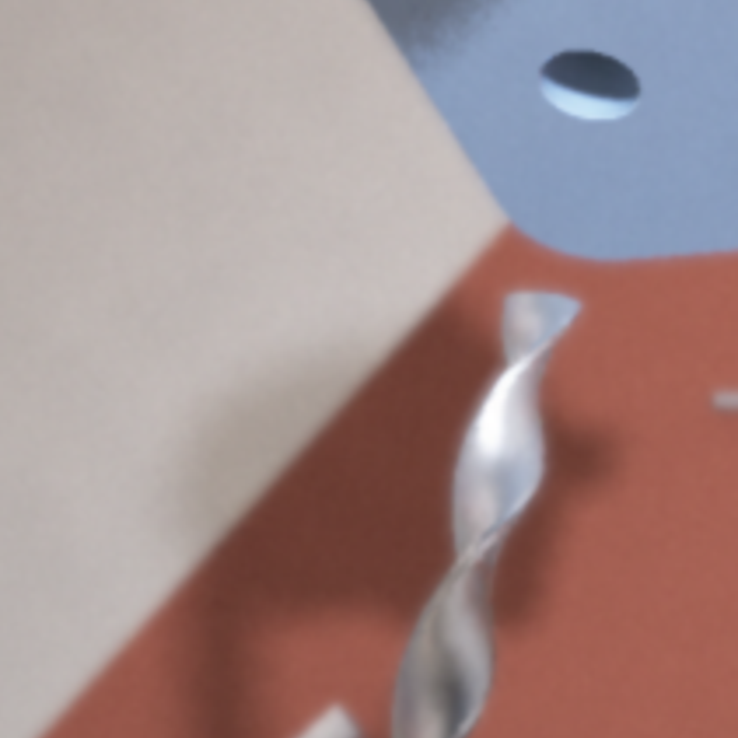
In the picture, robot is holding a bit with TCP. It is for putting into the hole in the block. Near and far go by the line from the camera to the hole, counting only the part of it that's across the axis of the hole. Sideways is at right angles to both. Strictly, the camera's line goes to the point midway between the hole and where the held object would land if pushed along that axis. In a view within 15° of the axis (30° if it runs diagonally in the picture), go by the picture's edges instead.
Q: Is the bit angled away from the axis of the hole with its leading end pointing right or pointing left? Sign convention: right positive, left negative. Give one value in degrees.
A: 0
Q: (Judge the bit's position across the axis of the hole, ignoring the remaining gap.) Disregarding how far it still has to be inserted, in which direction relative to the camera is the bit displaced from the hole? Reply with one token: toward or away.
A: away
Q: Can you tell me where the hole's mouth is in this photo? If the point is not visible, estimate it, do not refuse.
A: [590, 85]
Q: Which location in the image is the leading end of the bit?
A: [543, 301]
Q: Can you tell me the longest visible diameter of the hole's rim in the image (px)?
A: 99 px
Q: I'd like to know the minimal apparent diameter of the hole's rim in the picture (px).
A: 63 px
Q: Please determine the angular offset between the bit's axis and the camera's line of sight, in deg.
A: 57°
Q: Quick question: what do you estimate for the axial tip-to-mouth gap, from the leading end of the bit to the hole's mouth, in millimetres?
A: 14 mm
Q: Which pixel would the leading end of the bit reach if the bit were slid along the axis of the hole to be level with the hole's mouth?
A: [588, 126]
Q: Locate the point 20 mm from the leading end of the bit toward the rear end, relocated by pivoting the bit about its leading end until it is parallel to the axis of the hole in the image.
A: [458, 629]
